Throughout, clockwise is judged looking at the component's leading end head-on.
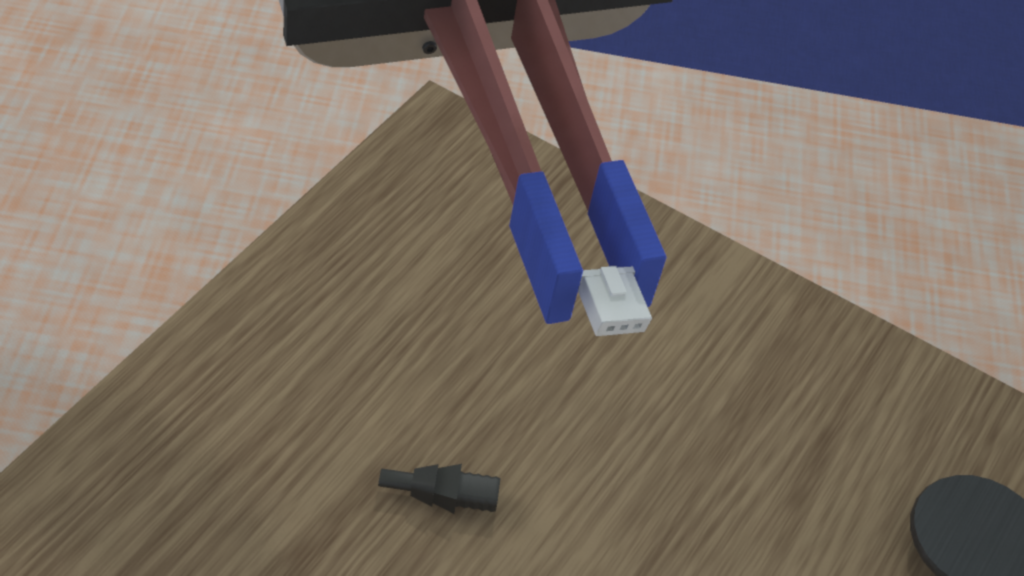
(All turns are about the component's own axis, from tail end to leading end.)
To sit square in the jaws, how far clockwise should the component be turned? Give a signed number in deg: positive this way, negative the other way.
-8

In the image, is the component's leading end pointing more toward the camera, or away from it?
Toward
